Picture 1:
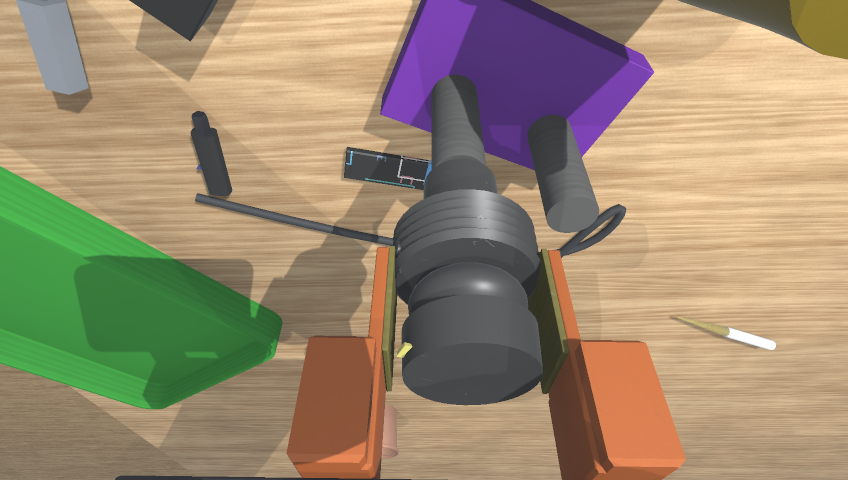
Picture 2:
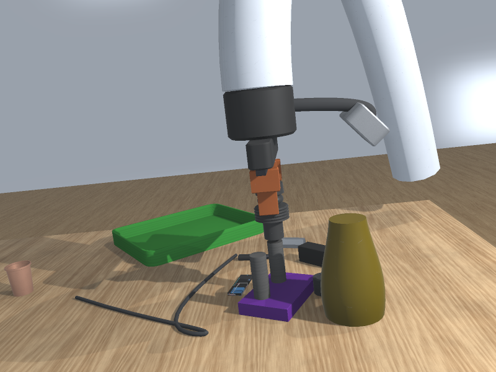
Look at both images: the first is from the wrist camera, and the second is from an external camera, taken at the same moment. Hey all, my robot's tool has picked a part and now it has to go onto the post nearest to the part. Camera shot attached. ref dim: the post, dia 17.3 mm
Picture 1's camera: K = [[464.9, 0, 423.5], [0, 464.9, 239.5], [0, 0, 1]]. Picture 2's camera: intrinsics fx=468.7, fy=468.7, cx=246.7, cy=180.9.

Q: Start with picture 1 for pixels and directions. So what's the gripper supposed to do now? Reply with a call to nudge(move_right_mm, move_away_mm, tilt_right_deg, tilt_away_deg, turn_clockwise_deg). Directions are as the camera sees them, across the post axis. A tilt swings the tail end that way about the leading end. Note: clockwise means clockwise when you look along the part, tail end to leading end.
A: nudge(0.0, 0.0, 0, 0, 0)
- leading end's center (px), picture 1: (459, 186)
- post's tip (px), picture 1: (459, 177)
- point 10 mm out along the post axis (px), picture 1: (460, 199)
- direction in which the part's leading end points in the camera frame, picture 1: [0.01, -0.75, 0.66]
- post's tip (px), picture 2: (274, 241)
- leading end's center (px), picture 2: (274, 237)
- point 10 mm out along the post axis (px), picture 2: (273, 232)
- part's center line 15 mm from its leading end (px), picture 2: (272, 224)
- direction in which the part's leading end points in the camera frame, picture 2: [0.11, 0.98, 0.19]
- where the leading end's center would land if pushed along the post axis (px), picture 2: (274, 241)
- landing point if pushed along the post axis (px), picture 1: (459, 177)
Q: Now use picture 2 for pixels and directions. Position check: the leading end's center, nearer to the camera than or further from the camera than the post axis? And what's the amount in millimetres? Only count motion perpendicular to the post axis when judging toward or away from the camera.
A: 0 mm
